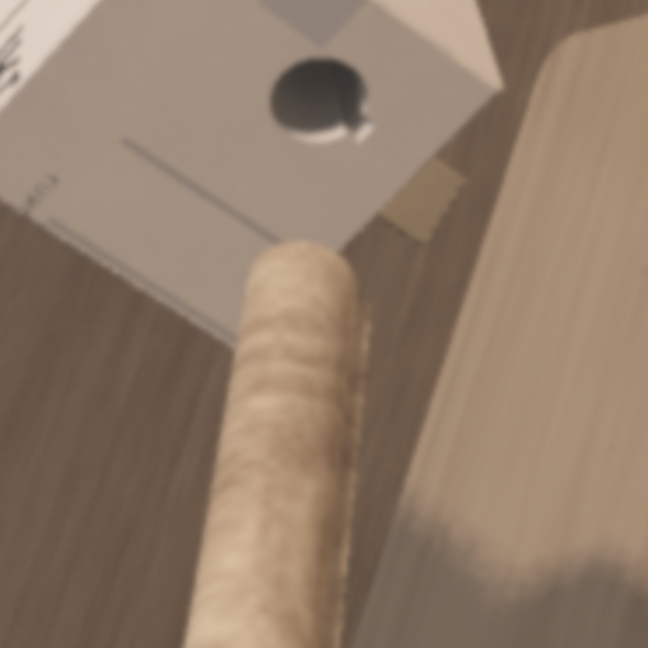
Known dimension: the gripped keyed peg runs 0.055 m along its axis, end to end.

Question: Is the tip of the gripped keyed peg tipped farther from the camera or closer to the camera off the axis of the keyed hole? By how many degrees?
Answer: closer, 4.8 degrees
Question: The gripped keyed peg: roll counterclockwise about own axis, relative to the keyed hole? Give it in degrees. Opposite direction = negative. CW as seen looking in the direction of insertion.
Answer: 10.0
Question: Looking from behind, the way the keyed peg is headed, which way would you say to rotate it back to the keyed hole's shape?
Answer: Clockwise.
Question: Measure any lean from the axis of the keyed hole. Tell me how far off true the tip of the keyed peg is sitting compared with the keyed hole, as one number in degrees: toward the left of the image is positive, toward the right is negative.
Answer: -10.9°
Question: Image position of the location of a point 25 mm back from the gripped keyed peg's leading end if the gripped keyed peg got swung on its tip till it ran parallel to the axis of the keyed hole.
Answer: x=335, y=537
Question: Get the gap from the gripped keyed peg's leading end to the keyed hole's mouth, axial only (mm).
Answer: 22 mm
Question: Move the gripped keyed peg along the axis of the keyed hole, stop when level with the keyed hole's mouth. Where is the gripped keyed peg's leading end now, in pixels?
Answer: x=280, y=115
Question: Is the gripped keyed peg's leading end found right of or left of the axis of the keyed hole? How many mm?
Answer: left, 3 mm
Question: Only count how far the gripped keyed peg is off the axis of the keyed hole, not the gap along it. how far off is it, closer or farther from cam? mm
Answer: farther, 1 mm
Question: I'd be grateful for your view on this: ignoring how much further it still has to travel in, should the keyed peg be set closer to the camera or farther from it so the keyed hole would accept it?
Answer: closer
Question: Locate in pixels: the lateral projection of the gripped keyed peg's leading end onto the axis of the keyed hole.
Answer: x=346, y=266
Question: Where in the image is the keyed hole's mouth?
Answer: x=319, y=100
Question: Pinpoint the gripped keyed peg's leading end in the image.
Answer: x=302, y=283
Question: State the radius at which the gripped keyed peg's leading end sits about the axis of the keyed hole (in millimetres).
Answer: 3 mm
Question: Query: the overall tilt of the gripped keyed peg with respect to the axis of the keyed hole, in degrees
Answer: 11.9 degrees
